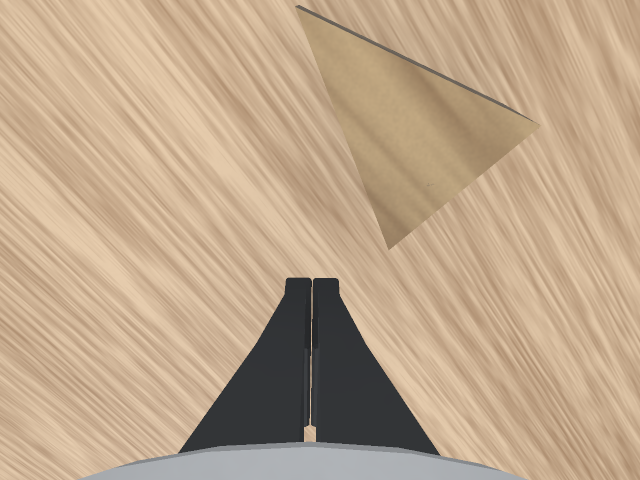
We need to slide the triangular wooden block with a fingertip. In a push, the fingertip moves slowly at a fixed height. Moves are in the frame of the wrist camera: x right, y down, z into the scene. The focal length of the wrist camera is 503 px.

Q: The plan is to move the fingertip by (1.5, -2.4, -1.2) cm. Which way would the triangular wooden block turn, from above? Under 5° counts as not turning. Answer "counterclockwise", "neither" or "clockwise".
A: counterclockwise
